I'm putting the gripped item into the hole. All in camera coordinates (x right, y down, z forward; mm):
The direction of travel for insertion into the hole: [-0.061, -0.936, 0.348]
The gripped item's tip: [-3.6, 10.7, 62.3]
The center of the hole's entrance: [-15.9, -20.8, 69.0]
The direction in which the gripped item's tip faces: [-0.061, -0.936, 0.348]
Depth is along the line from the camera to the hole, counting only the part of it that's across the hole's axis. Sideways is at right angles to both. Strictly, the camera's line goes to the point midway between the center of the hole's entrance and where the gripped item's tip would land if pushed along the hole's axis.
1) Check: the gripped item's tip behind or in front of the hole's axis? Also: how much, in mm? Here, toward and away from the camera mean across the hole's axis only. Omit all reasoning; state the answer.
3.2 mm behind
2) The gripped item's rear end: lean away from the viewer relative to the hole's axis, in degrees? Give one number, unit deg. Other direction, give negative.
0.0
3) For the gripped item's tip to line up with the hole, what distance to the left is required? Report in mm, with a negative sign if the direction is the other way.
+10.8
